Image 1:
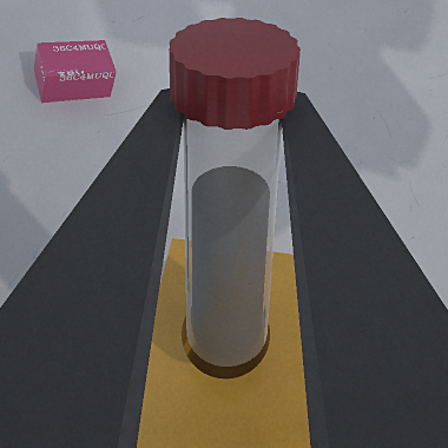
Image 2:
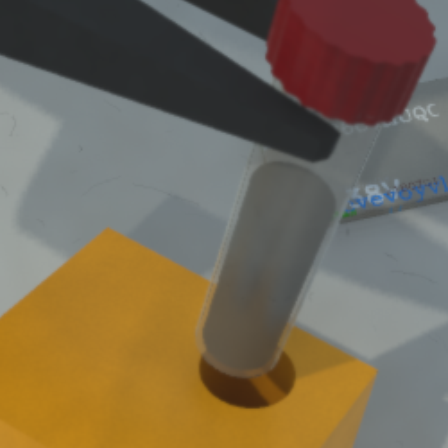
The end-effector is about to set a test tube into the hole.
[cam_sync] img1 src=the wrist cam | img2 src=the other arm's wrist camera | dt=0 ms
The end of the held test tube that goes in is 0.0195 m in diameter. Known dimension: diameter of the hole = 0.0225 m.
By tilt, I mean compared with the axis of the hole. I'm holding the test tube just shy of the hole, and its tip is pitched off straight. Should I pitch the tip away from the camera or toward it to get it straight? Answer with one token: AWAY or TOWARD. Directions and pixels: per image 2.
TOWARD
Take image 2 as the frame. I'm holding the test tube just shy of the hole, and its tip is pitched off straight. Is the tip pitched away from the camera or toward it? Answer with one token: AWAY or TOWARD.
AWAY
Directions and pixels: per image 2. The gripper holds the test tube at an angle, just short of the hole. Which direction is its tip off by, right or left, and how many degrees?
Left, 9 degrees
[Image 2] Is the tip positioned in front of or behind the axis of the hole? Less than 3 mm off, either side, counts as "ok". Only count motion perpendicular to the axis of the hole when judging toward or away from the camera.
ok
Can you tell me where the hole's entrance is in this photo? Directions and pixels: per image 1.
(225, 331)
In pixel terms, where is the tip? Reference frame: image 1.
(227, 330)
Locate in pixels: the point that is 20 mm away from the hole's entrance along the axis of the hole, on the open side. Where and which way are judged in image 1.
(227, 286)
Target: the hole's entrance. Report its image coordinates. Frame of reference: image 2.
(247, 370)
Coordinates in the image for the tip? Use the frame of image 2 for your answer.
(236, 345)
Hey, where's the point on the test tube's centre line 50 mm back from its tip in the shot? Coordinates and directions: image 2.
(304, 163)
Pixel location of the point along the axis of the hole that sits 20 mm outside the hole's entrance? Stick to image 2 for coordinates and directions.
(257, 306)
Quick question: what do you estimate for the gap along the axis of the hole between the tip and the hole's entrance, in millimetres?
7 mm
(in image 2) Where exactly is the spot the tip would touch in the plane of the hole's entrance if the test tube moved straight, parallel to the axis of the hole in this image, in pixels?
(234, 365)
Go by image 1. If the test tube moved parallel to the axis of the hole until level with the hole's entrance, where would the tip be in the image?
(226, 345)
